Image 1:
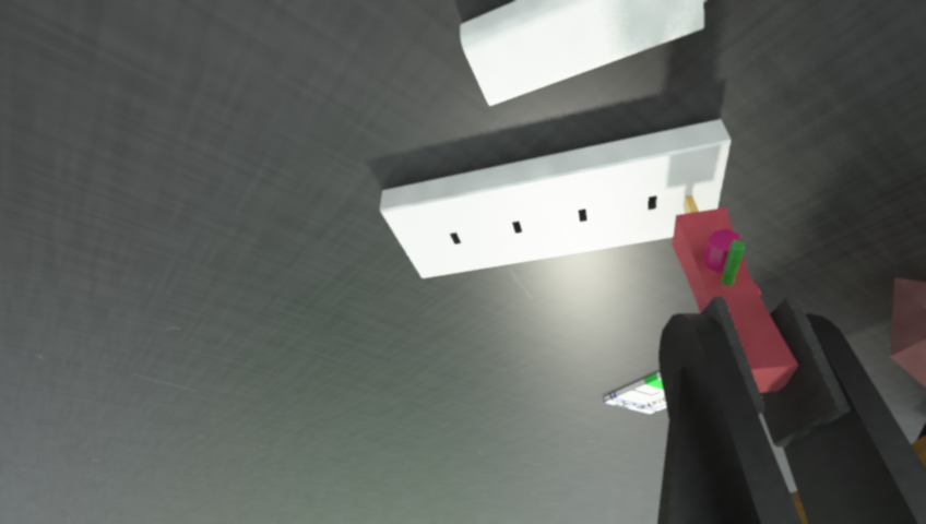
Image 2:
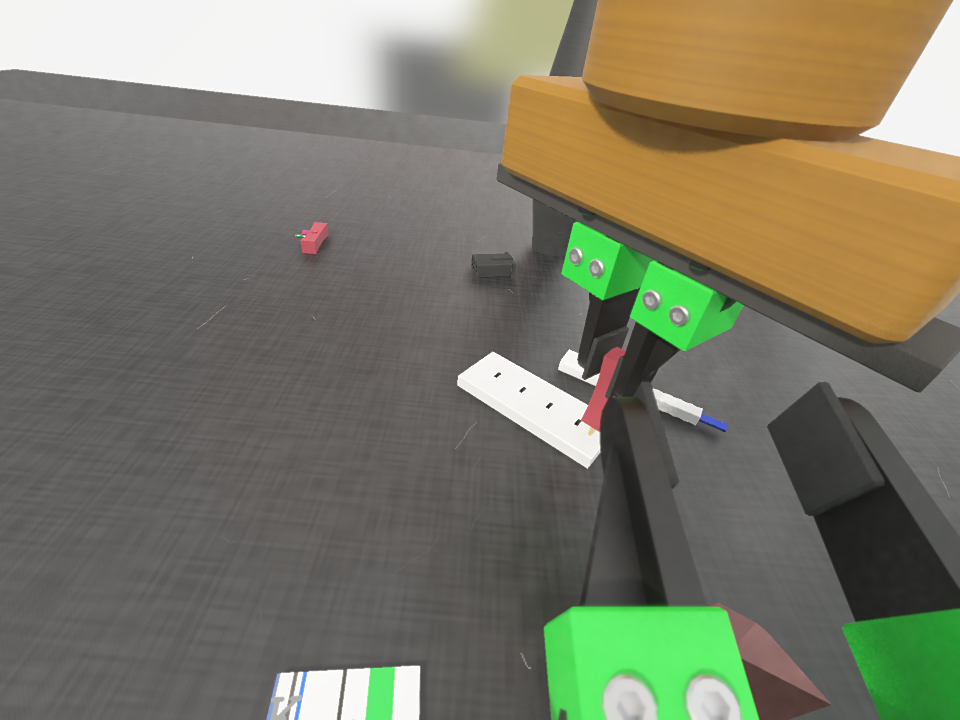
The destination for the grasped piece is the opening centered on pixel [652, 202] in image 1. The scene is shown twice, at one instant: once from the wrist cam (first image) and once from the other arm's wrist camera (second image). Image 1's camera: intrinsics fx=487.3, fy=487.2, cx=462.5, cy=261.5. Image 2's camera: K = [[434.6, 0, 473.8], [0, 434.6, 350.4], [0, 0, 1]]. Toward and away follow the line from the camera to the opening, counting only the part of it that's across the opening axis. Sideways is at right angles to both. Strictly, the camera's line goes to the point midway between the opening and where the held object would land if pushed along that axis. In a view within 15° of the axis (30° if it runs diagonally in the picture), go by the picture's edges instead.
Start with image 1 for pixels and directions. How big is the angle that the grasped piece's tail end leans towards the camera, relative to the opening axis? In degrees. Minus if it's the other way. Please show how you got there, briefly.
Leading end at (687, 202)
30 mm back along its center line: (745, 348)
If it were straight, that would be at (743, 351)
The difference has a component of 2.8 px nearer to the camera
At about 2.73 px/mm, that's 2.8 / 2.73 = 1.0 mm
Its tail end leans asin(1.0 / 30) = 2° that way, so its leading end points further from the camera
Answer: 2

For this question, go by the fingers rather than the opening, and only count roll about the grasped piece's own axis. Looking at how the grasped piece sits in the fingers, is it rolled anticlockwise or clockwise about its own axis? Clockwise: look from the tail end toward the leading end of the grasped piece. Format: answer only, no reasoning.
anticlockwise

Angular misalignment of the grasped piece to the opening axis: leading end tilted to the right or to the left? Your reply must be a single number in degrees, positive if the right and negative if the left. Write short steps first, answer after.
Leading end at (687, 202)
30 mm back along its center line: (745, 348)
If it were straight, that would be at (743, 351)
The difference has a component of 2.3 px to the right
At about 7.66 px/mm, that's 2.3 / 7.66 = 0.3 mm
Its tail end leans asin(0.3 / 30) = 1° that way, so its leading end points to the left
Answer: -1

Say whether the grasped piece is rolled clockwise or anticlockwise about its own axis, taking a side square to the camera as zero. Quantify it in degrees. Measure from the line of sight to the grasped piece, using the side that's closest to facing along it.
clockwise, 19 degrees
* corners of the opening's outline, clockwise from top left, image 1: (647, 196), (657, 194), (656, 209), (647, 210)
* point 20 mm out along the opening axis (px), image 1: (681, 294)
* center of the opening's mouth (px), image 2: (577, 422)
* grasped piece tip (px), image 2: (591, 432)
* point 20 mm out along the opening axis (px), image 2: (591, 382)
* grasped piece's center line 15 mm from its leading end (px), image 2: (603, 402)
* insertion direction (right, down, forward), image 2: [-0.09, 0.79, 0.61]
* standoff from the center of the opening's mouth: 0.2 mm
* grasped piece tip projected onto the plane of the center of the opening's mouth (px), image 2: (591, 433)
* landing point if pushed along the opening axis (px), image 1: (687, 201)

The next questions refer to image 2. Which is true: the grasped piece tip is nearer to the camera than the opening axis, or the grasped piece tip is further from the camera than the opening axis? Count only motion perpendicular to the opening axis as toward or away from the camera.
nearer
